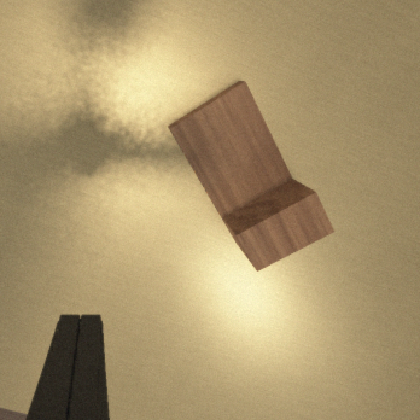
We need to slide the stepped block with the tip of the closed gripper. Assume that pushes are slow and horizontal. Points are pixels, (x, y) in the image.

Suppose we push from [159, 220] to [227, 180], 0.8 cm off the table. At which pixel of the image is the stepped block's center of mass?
[254, 193]

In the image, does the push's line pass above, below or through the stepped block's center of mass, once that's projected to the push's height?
Above it

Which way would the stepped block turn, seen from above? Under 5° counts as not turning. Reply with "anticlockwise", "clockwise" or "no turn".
clockwise
